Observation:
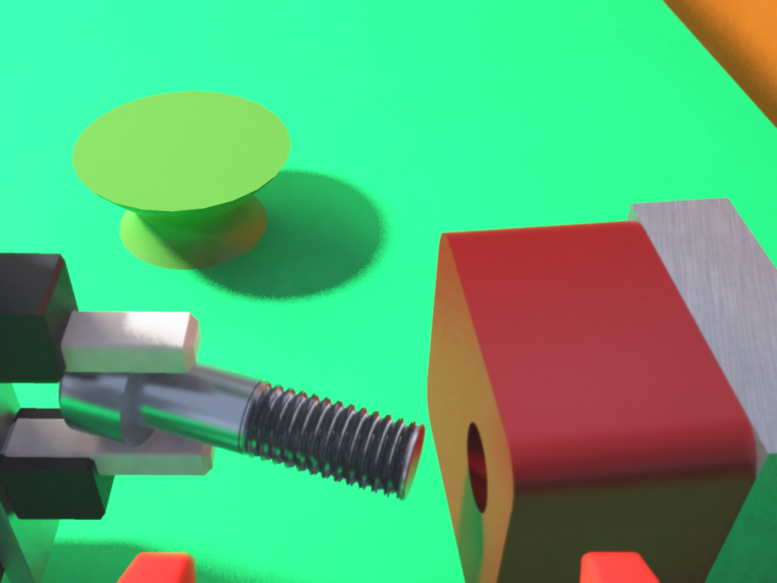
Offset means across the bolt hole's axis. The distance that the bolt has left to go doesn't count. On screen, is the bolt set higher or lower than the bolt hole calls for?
higher
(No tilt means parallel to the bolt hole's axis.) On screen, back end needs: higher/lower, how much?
Lower, 21°
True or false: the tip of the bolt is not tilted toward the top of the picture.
True
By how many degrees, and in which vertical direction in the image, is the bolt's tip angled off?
21° down
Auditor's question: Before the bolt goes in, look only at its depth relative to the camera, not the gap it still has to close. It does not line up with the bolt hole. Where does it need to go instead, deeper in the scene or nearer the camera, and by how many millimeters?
Nearer the camera, 1.5 mm
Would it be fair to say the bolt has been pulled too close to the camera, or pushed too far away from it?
pushed
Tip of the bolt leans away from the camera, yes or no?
No
